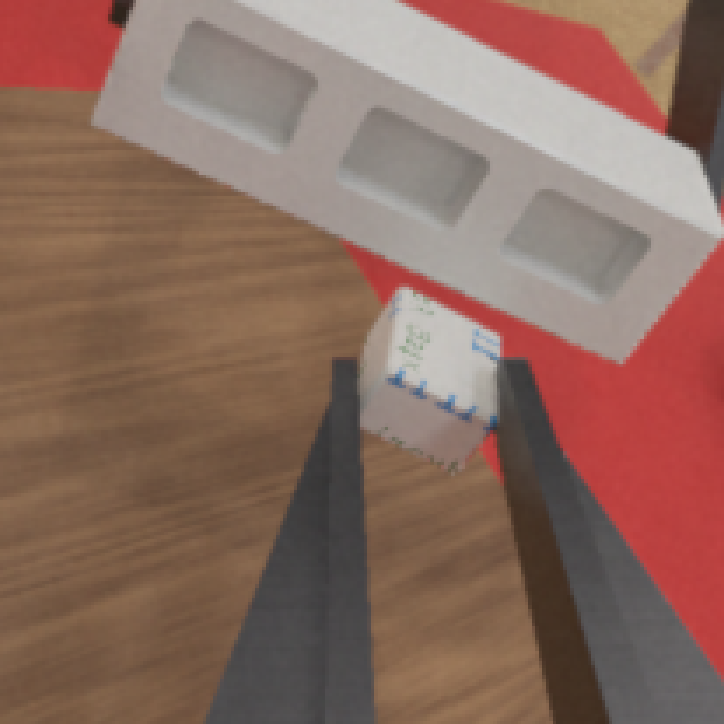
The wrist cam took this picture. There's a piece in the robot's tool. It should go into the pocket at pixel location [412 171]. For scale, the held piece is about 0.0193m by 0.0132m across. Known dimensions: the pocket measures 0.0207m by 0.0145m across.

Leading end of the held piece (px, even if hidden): [433, 337]
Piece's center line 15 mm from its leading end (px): [427, 391]
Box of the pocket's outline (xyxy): [330, 102, 495, 235]
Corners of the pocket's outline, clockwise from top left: [372, 102], [495, 161], [449, 235], [330, 180]
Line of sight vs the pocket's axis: 27°
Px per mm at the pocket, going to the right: 6.6
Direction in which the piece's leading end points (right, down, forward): [0.12, -0.57, 0.81]
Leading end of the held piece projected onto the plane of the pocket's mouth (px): [433, 330]
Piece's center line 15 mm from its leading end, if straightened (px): [431, 393]

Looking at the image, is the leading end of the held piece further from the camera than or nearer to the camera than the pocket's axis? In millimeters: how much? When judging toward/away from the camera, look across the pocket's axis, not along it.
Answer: 29.4 mm further

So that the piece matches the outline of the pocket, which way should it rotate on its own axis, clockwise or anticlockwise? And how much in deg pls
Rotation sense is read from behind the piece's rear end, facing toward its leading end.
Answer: 2° anticlockwise

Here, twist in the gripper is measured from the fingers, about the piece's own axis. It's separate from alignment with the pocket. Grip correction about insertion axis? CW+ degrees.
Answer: -27°

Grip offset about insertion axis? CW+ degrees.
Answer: +27°
